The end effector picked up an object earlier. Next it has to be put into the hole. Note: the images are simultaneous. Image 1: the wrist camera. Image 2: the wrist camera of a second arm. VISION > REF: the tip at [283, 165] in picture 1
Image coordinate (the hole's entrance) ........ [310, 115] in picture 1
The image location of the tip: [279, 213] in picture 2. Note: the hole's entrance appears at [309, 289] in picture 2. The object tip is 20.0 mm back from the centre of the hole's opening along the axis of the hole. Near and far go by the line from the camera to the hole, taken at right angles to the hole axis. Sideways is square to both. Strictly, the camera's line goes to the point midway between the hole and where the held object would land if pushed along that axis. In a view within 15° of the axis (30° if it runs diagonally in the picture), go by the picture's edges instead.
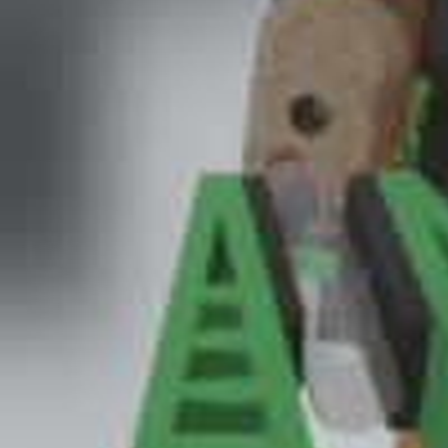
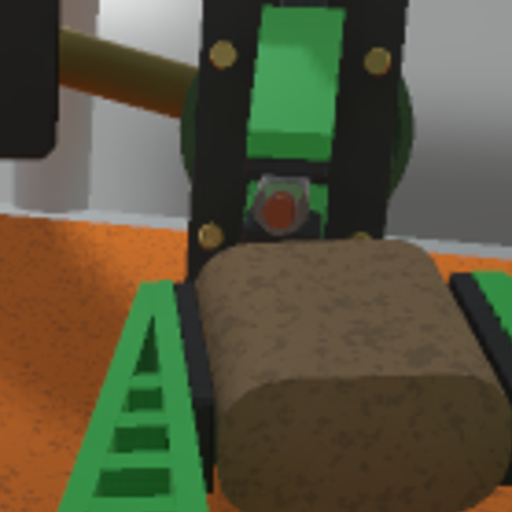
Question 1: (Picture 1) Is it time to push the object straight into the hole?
Not yet. Tilt the object's rear end 19 degrees left and 3 degrees toward the camera, pivoting on its tip. Then guide it straight in.
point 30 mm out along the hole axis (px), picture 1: [264, 200]
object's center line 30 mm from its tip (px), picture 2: [284, 187]
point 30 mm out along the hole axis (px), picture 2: [272, 178]
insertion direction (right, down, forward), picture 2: [-0.01, 0.51, -0.86]
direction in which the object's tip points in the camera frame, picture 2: [-0.19, 0.24, -0.95]
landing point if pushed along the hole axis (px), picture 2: [305, 291]
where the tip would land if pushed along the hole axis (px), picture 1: [312, 111]

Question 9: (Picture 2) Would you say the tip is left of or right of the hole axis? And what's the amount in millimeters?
left, 0.4 mm
